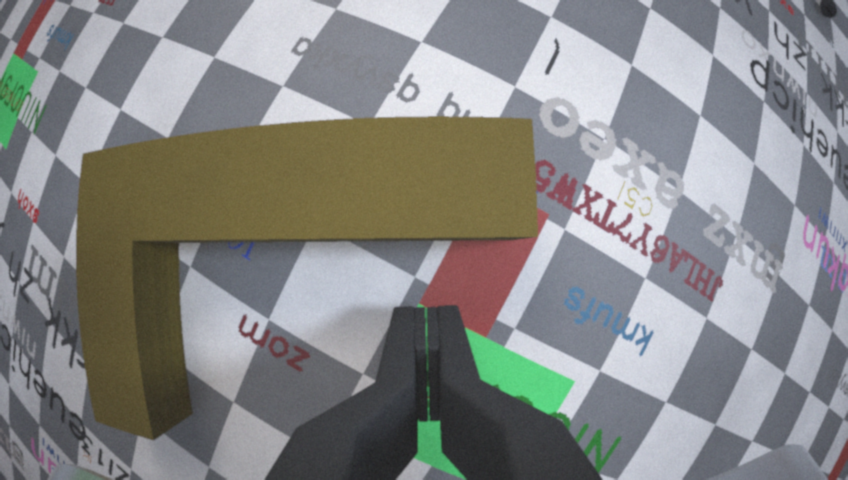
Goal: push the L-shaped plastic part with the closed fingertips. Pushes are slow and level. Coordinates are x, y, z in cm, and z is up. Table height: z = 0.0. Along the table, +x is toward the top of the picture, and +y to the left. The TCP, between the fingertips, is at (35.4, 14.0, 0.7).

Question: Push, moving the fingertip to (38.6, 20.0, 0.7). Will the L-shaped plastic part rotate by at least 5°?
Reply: Yes.

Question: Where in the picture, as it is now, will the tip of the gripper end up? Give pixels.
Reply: (205, 215)
